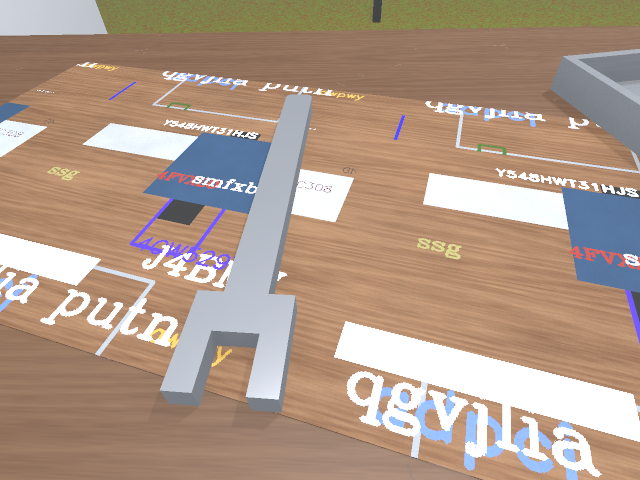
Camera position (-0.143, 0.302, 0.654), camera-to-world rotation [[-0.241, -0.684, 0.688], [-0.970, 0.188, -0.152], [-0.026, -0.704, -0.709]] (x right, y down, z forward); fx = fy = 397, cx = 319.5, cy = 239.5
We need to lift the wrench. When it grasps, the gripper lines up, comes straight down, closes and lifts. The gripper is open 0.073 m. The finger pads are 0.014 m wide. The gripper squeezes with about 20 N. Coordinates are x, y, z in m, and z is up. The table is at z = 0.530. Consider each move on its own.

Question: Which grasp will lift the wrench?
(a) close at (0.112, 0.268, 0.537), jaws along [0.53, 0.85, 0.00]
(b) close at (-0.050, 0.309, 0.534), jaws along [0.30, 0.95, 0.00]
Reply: (b)

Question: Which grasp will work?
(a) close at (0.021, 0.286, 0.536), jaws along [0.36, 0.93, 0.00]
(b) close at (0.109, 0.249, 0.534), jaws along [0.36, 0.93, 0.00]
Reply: (a)

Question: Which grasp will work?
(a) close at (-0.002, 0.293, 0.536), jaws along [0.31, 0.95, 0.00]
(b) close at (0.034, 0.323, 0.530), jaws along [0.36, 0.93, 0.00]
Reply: (a)

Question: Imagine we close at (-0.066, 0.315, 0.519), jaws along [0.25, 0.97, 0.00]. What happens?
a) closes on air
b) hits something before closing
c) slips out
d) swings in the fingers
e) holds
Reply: b

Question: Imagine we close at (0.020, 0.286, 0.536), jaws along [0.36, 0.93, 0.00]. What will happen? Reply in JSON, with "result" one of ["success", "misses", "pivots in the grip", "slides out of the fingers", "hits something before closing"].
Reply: {"result": "success"}

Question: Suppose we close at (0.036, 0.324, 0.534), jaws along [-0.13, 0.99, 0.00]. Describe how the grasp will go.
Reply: A finger hits the wrench on the way in.
